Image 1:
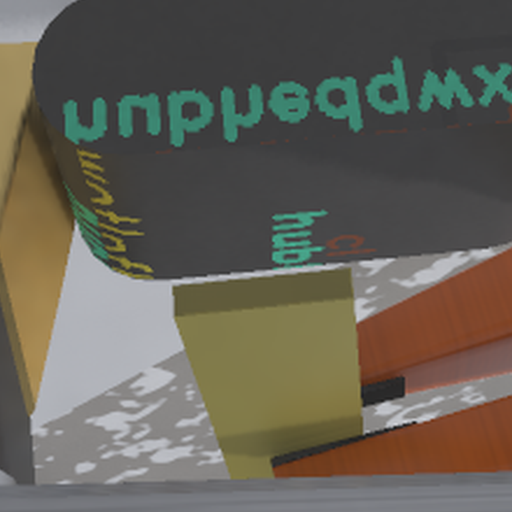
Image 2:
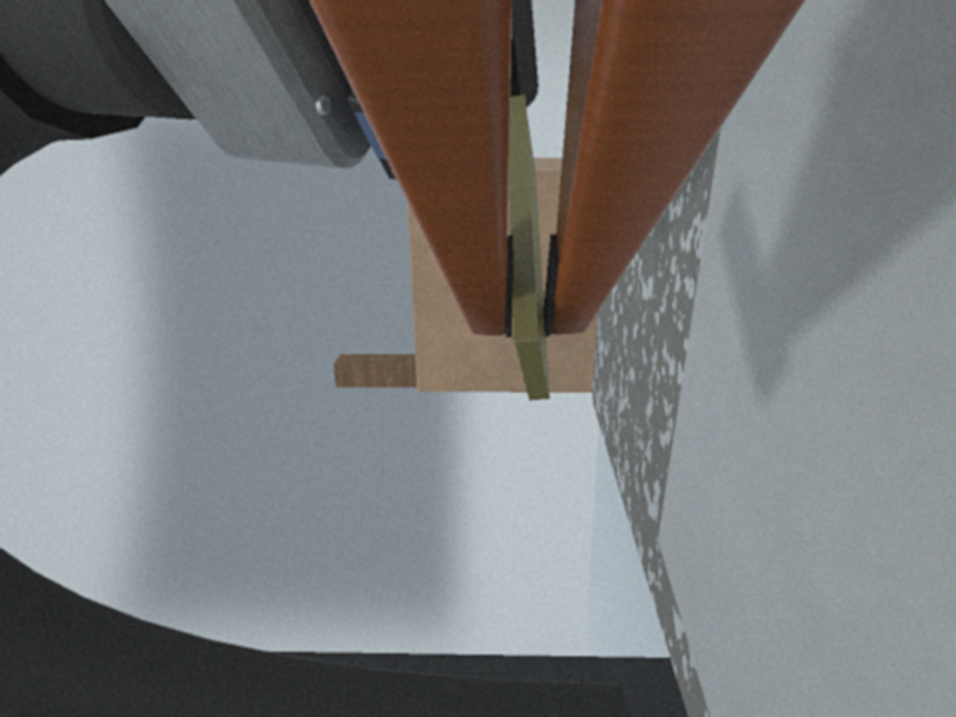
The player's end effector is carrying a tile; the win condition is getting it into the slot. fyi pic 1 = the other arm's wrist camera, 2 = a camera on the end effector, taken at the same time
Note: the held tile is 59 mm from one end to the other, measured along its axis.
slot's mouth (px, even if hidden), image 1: [234, 197]
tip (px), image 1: [262, 291]
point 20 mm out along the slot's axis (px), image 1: [239, 277]
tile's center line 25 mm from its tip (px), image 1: [280, 377]
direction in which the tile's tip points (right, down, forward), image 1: [-0.04, -0.51, -0.86]
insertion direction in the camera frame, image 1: [0.04, -0.43, -0.90]
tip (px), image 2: [521, 135]
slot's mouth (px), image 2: [507, 66]
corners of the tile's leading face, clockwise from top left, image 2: [505, 97], [524, 94], [535, 169], [518, 171]
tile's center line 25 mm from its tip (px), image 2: [525, 222]
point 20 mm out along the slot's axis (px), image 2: [518, 127]
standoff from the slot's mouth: 25.2 mm
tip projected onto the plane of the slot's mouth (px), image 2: [506, 57]
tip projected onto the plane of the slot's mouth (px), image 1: [260, 193]
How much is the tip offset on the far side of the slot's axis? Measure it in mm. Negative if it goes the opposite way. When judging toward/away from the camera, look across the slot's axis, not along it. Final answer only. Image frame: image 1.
0.3
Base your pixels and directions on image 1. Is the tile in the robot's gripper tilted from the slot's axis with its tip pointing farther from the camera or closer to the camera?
farther
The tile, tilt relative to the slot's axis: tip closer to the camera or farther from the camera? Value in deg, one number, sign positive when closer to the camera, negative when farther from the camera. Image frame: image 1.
-5
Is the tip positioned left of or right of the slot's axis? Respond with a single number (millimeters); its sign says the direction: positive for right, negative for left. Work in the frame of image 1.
2.4
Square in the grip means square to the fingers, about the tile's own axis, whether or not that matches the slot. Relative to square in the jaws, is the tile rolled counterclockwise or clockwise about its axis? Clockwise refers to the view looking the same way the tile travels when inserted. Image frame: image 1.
counterclockwise
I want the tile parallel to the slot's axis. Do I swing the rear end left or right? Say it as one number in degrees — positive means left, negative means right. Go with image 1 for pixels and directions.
5
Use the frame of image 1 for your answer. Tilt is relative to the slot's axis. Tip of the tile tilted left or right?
Left
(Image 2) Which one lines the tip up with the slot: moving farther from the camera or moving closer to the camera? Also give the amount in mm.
2.4 mm farther
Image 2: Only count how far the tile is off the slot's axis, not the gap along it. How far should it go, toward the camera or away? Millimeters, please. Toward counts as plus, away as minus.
-2.4 mm
